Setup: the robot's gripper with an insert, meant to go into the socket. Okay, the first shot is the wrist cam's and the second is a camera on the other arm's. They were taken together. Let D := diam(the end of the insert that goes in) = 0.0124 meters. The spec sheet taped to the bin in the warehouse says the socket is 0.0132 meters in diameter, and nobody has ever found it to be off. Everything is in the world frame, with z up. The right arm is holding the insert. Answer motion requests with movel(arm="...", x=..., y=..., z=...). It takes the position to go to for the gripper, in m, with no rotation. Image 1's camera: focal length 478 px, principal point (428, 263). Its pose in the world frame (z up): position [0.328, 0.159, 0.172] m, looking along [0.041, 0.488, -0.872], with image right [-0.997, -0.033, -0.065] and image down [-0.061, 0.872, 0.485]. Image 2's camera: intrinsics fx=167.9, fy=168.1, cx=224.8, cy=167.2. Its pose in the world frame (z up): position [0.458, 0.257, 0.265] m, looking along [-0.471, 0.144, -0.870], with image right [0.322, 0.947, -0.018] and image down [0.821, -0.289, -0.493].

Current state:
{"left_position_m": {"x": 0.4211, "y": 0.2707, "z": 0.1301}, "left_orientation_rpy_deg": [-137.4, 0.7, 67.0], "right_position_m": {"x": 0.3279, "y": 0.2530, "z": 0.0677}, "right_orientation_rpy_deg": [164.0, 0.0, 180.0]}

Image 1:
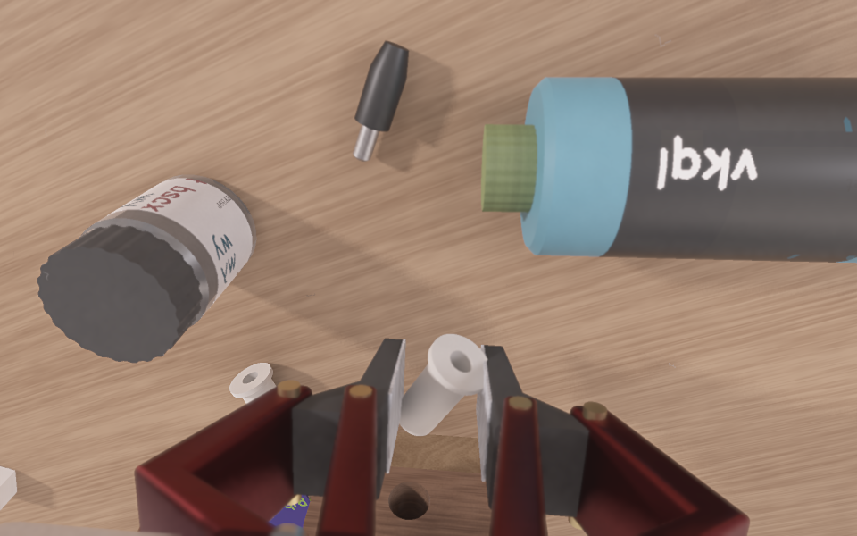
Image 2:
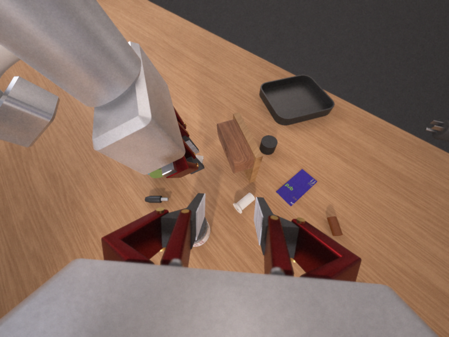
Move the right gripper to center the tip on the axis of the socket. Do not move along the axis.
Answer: movel(arm="right", x=0.3289, y=0.2530, z=0.0714)
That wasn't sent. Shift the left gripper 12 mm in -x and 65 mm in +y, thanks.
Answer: movel(arm="left", x=0.4091, y=0.3357, z=0.1301)
